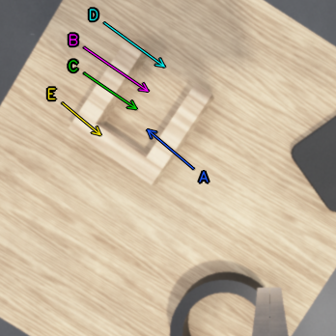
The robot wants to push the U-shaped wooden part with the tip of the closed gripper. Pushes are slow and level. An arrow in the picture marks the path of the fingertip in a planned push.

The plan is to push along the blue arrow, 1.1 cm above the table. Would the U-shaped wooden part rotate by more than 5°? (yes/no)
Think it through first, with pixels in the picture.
The push goes from (193, 168) to (147, 130).
In the picture, it goes mostly left.
The center of mass is at (137, 120).
The push's line passes through the center of mass.
Pushing left, through the center of mass, slides it with almost no turn.
Answer: no
